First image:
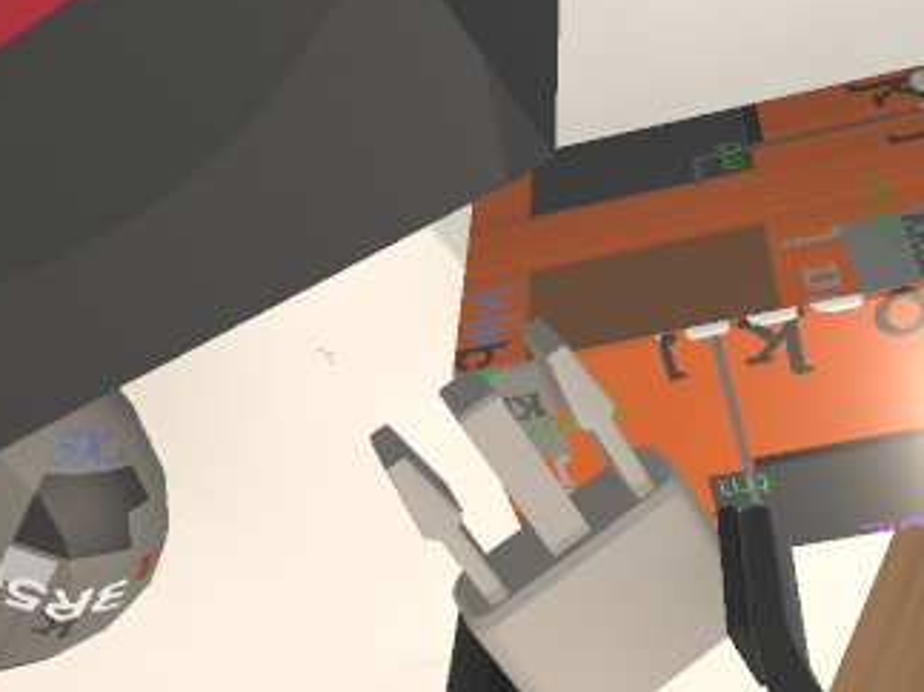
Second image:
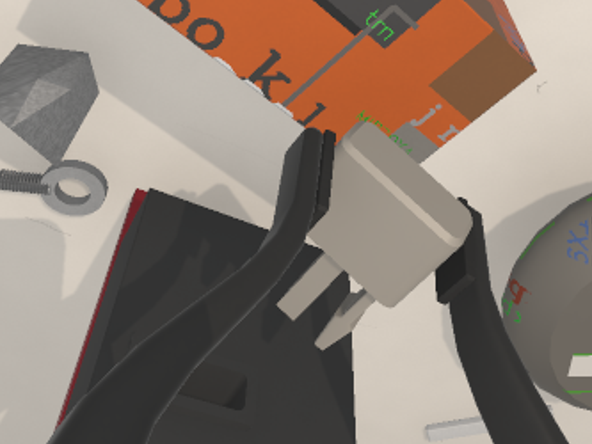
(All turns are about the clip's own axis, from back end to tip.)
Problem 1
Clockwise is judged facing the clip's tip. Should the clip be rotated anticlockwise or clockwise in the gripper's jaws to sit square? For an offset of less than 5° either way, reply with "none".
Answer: Clockwise
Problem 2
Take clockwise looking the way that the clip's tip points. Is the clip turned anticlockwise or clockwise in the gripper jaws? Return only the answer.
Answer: Clockwise
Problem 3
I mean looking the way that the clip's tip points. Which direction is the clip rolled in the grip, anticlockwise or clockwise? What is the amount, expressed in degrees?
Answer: 26.1° clockwise
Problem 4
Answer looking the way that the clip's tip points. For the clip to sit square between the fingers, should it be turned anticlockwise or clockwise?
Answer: Anticlockwise
